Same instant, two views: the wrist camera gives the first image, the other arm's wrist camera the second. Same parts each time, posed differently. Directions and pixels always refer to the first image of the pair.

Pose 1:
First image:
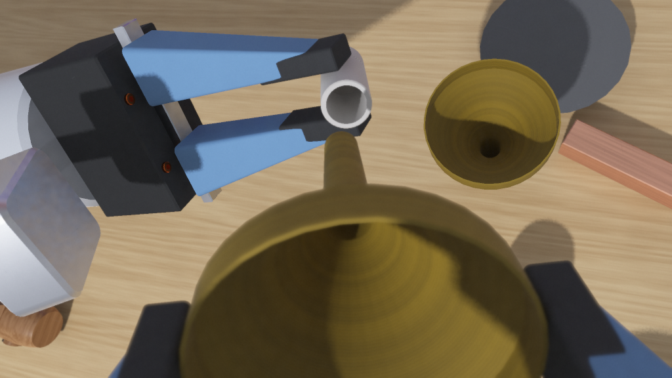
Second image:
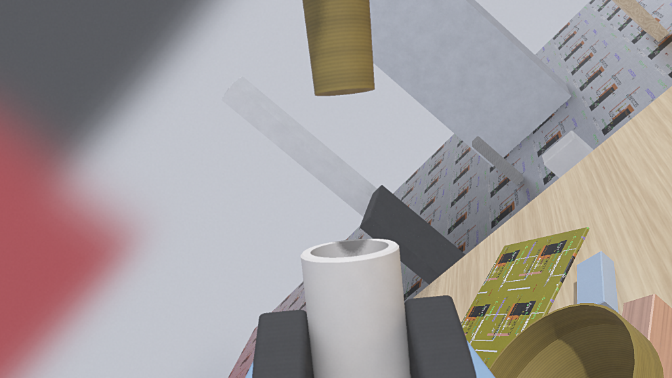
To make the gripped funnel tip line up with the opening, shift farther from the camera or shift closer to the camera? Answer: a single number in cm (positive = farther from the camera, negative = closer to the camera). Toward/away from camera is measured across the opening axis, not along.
-0.27
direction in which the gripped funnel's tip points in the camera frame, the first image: [-0.04, -0.49, 0.87]
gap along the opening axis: 2.82 cm

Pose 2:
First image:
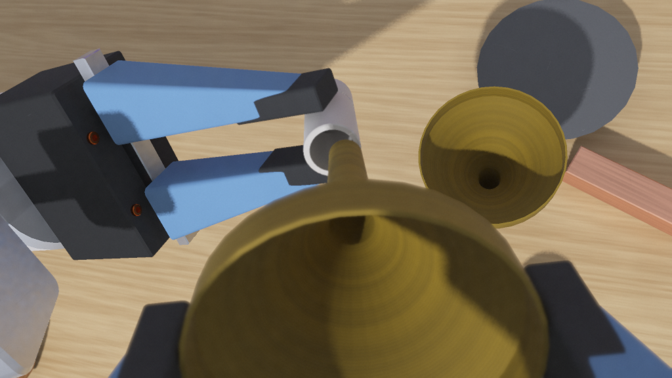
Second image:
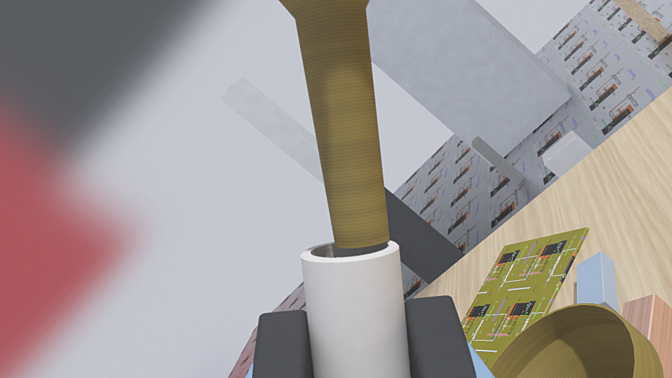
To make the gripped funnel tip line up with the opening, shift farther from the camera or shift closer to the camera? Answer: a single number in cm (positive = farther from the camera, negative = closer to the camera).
-0.17
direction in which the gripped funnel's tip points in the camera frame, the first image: [-0.02, -0.46, 0.89]
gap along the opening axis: 0.04 cm

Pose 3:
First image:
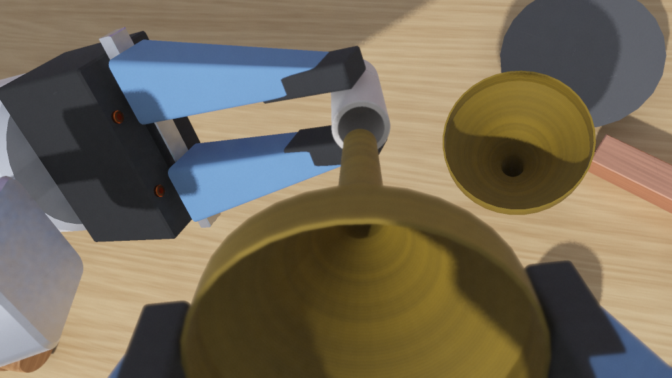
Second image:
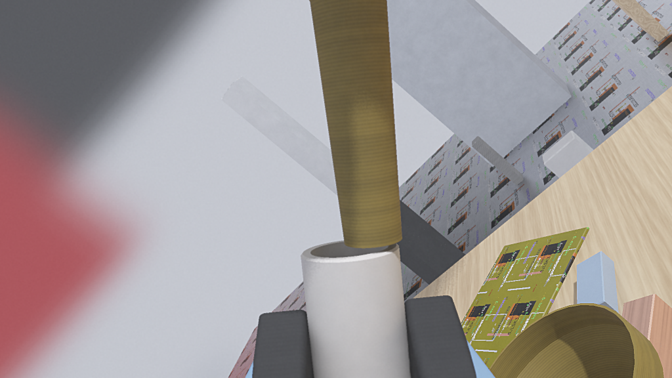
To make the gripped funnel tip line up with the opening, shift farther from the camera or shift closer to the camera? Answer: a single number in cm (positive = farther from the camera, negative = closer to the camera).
-0.47
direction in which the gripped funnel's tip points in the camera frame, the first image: [0.03, -0.50, 0.86]
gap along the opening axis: 0.14 cm

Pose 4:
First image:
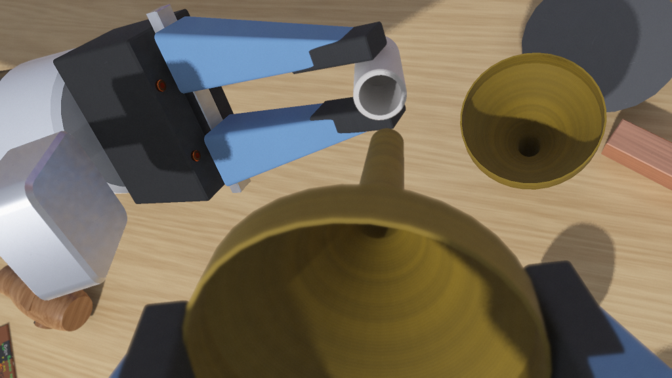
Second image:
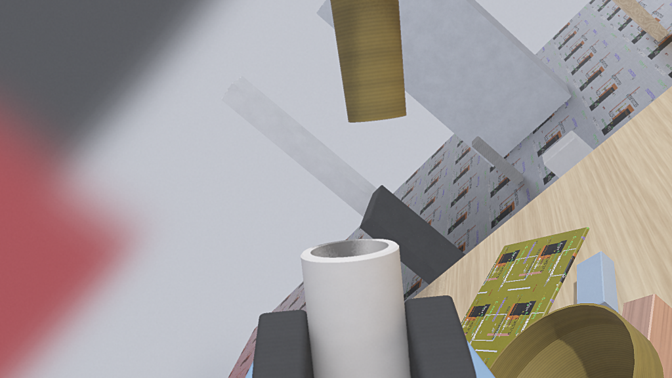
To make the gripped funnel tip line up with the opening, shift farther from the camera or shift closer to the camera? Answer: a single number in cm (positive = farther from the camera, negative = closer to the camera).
-0.73
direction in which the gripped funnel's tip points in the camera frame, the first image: [0.13, -0.50, 0.86]
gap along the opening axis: 2.32 cm

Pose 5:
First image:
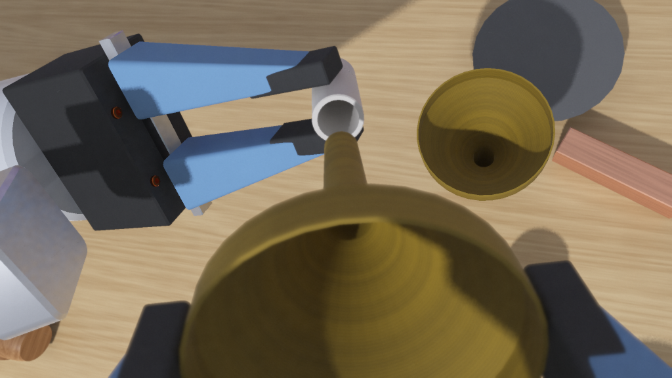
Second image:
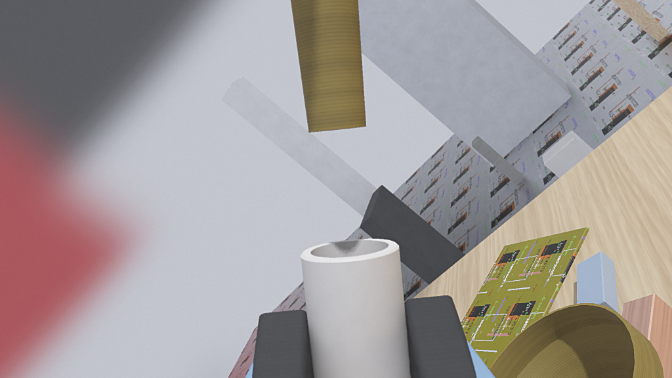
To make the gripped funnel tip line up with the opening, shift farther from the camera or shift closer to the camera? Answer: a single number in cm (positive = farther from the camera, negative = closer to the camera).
0.00
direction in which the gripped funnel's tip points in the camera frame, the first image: [-0.04, -0.49, 0.87]
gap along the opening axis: 2.19 cm
